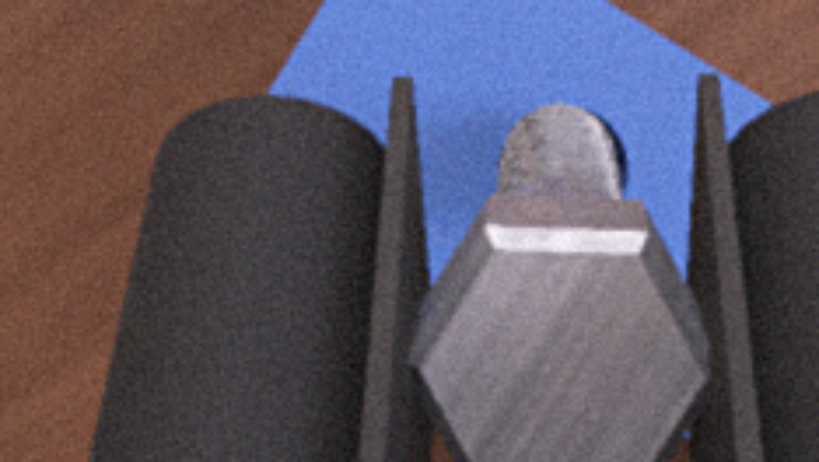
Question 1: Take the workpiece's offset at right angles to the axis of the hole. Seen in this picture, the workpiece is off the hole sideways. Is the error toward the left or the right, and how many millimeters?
Toward the left, 0.8 mm
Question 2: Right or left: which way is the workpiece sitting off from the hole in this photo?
left
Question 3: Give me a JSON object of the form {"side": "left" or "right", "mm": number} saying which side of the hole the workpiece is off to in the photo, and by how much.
{"side": "left", "mm": 0.8}
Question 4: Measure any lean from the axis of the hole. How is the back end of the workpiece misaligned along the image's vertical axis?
Tilted down
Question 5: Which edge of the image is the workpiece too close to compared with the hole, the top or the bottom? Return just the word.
top
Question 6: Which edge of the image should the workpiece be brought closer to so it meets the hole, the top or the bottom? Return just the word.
bottom
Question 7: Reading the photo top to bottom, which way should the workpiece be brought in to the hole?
Toward the bottom
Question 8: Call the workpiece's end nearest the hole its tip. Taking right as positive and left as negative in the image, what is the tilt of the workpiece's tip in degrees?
6.1°
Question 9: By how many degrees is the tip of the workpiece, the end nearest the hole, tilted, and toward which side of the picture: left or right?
6.1° to the right
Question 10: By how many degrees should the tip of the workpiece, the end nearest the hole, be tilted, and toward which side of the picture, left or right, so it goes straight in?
6.1° to the left
